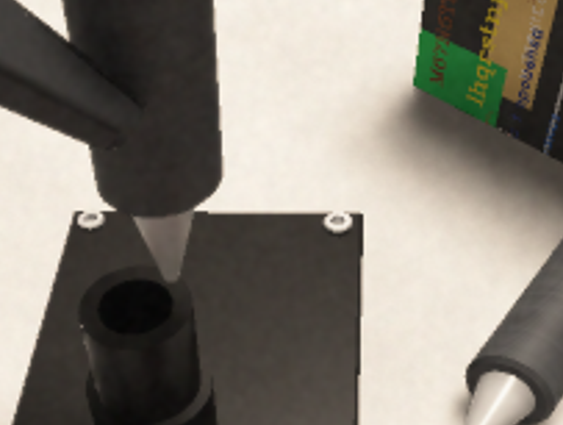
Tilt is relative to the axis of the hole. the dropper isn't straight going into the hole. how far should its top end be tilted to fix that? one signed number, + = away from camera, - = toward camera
-2°
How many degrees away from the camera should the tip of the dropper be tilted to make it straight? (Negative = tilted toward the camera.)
2°
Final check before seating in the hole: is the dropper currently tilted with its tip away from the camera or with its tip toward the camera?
It is tilted with its tip 2° toward the camera.
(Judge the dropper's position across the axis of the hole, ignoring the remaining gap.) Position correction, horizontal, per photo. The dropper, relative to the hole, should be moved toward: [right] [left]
Left
